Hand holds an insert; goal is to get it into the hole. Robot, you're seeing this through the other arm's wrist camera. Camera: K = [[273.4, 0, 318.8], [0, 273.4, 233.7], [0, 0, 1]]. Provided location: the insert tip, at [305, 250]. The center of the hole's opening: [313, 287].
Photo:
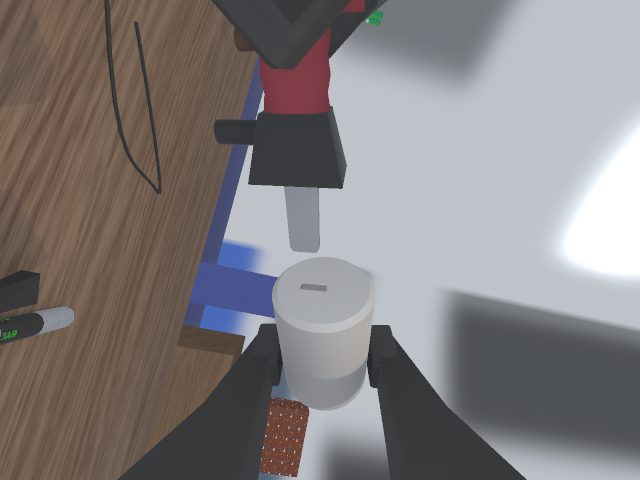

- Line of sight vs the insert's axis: 52.8 degrees
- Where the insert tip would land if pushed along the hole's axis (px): [308, 304]
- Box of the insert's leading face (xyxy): [293, 248, 317, 253]

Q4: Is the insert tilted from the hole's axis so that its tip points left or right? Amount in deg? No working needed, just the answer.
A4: Left, 0.3 degrees

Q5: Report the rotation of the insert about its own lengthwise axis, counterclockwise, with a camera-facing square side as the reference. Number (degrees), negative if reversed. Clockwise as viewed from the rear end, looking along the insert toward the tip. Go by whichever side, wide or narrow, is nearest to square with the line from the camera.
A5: -13.0

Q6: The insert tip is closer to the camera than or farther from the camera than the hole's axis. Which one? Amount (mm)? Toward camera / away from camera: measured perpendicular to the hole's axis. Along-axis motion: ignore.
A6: Closer, 6 mm

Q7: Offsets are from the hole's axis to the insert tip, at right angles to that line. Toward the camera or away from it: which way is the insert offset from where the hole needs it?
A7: Toward
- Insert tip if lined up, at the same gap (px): [311, 235]
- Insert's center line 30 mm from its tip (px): [295, 89]
